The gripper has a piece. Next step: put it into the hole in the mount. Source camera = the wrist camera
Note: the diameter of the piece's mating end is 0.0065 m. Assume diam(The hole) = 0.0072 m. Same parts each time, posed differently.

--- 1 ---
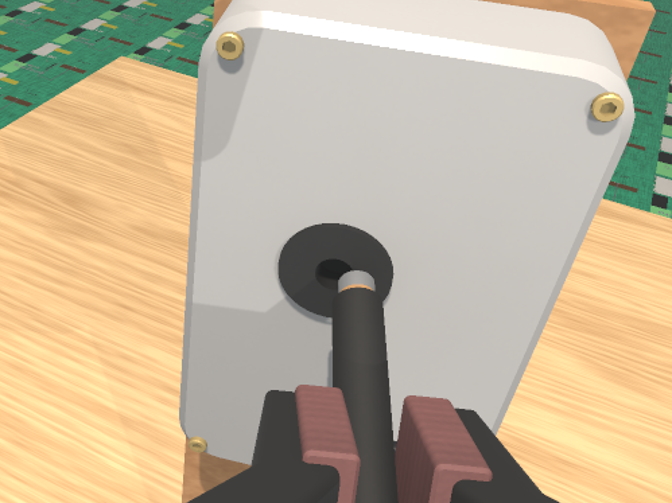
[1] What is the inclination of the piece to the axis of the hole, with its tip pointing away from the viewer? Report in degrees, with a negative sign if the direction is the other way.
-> -8

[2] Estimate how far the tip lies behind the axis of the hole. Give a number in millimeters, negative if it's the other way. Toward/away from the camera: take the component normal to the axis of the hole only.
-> -0.4

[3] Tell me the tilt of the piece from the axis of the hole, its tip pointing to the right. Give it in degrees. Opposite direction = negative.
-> -9
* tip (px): (356, 282)
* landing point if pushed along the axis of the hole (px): (357, 277)

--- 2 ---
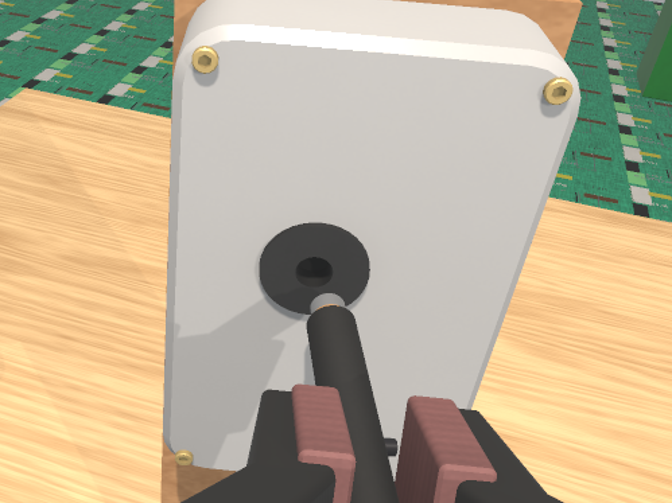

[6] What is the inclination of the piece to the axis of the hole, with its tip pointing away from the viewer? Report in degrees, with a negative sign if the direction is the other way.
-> 0

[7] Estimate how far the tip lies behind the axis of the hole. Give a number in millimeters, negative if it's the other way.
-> 3.6

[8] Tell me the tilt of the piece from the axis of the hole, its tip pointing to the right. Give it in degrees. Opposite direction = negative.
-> -5
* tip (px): (327, 306)
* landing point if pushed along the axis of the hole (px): (326, 287)

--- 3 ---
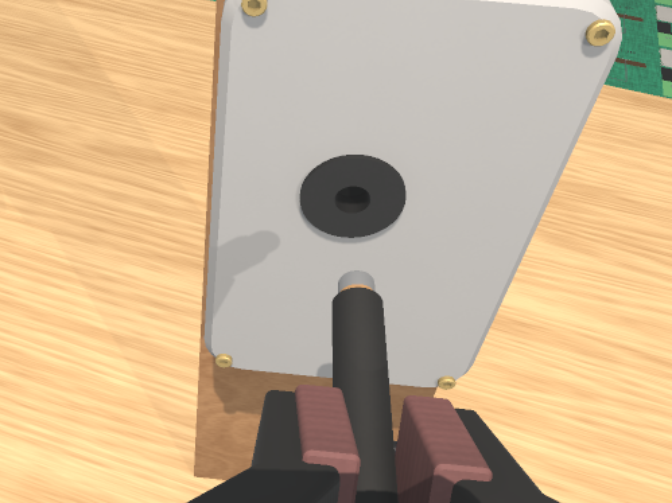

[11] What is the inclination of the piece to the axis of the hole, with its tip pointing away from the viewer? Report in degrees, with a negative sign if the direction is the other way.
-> 0

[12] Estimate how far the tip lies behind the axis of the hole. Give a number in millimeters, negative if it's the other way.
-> 0.0

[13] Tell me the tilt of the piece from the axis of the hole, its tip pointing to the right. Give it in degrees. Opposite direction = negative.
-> 0
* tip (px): (356, 282)
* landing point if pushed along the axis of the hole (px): (352, 200)
